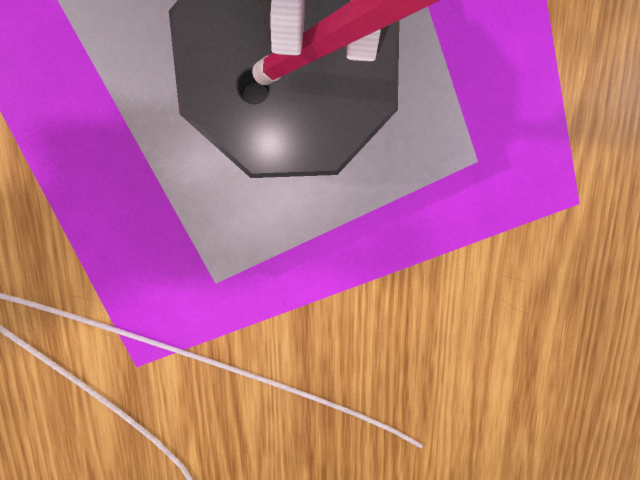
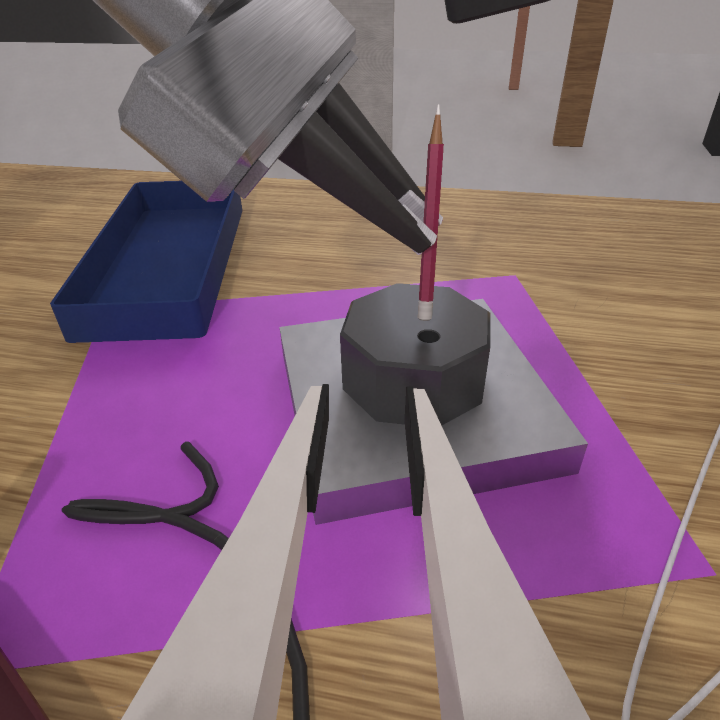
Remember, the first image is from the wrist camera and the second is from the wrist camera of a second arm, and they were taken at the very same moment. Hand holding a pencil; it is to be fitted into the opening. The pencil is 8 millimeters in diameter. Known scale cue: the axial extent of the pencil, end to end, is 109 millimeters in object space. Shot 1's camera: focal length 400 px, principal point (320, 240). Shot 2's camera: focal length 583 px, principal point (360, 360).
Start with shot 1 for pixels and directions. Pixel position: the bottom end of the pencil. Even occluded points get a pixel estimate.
(262, 73)

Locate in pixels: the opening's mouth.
(253, 86)

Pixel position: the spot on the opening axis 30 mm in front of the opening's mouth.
(249, 72)

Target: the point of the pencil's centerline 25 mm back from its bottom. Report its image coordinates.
(289, 58)

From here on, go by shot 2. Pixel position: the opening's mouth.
(428, 336)

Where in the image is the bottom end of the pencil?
(424, 319)

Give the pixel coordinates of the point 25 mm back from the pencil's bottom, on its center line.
(427, 274)

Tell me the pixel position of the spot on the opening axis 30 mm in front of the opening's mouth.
(431, 289)

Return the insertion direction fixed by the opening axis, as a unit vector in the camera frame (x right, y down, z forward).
[0.02, 0.79, 0.62]

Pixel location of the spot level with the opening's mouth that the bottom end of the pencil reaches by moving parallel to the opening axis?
(423, 331)

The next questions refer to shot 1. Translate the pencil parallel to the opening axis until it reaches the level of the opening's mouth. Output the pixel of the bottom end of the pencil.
(263, 77)

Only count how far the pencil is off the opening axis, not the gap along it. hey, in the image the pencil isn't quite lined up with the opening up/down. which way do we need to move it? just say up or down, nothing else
down

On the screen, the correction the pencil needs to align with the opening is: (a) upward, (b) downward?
(b) downward

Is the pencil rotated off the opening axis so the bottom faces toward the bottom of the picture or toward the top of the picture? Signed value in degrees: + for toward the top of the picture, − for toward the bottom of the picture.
-1

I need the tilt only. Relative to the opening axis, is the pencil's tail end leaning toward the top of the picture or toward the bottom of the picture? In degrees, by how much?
Up, 1°

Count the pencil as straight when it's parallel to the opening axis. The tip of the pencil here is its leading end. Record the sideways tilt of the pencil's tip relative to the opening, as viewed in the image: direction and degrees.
Left, 19°

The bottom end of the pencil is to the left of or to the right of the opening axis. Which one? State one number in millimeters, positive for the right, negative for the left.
4

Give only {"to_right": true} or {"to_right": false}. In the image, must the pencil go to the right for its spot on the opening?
{"to_right": false}
